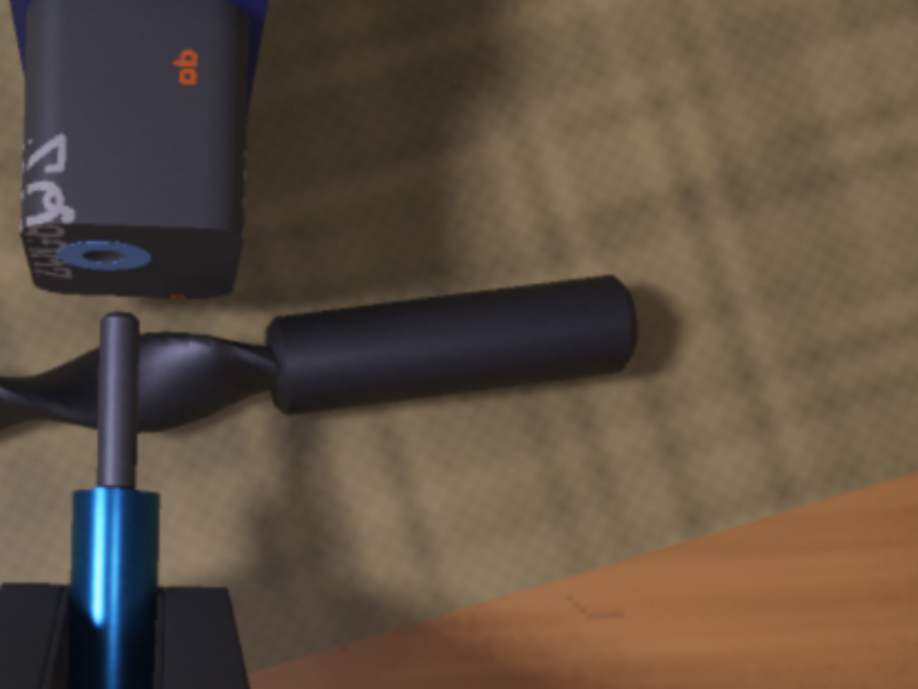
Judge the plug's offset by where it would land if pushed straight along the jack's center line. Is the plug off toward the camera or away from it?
away
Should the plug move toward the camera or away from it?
toward
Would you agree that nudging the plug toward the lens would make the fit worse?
No
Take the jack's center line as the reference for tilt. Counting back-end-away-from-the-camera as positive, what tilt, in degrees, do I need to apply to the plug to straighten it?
-2 degrees
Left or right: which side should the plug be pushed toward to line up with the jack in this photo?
left
